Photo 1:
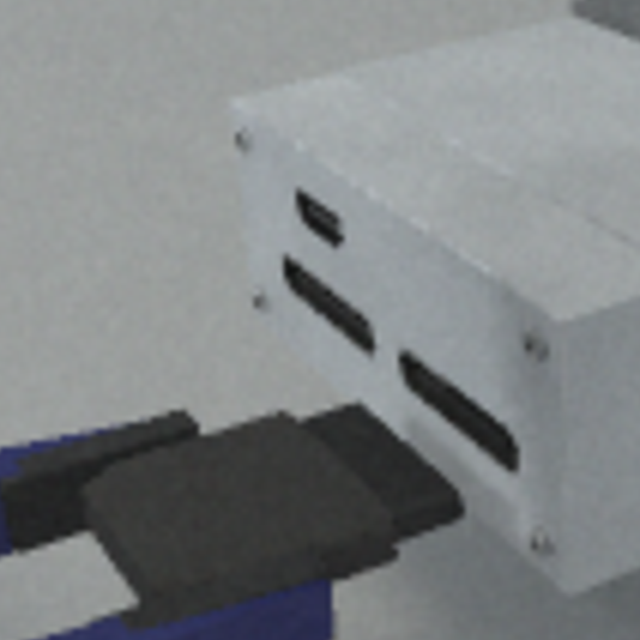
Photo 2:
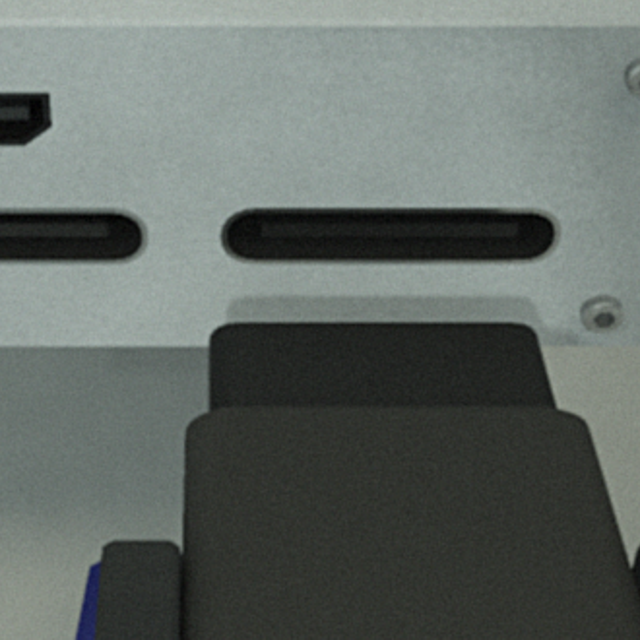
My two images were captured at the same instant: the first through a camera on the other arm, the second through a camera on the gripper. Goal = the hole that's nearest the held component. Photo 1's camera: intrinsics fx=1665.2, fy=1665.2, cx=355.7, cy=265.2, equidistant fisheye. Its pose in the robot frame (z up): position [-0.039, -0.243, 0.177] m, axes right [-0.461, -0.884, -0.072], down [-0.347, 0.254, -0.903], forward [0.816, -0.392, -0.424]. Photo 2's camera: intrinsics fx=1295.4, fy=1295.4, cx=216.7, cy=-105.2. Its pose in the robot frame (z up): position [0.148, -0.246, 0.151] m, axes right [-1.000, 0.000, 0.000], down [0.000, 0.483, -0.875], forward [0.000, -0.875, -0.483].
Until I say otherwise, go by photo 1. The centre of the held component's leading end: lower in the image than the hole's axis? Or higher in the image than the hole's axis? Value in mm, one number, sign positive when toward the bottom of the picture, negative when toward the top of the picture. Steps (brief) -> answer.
Leading end at (407, 458), hole at (455, 408)
Gap along the axis ≈ 6.7 mm
Pushed straight in, it lands at (450, 443)
Its miss has a component of 31.2 px toward the bottom of the picture
Scale that way ≈ 7.32 px/mm
Offset = 31.2 / 7.32 = 4.3 mm
Answer: +4.3

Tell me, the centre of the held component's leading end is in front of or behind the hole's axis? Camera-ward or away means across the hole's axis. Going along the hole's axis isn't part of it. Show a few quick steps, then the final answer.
Photo 1: leading end at (407, 458), hole at (455, 408)
Photo 2: leading end at (372, 341), hole at (390, 236)
Let g be the gap along the axis, d the offset away from photo 1's camera, and s the offset downward in photo 1
s ≈ 4.3 mm
In photo 1 it looks 8.3 mm out along the axis: 0.91 g + 0.42 d = 8.3
In photo 2 it looks -3.2 mm across the axis (right is positive): -0.92 d + 0.4 s = -3.2
Solving: g = 6.7 mm, d = 5.3 mm
Answer: Behind
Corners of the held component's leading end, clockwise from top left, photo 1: (355, 395), (463, 491), (465, 526), (357, 428)
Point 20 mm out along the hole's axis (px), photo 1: (323, 452)
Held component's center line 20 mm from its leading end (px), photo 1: (275, 503)
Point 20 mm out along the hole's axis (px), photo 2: (419, 412)
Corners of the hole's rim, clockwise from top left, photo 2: (227, 212), (557, 212), (549, 259), (227, 260)
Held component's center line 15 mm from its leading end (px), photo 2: (391, 483)
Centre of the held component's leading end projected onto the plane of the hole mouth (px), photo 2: (365, 286)

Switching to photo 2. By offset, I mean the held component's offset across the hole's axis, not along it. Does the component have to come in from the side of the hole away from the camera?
Yes

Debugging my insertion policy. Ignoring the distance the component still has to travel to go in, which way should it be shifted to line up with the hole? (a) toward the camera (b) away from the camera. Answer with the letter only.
a
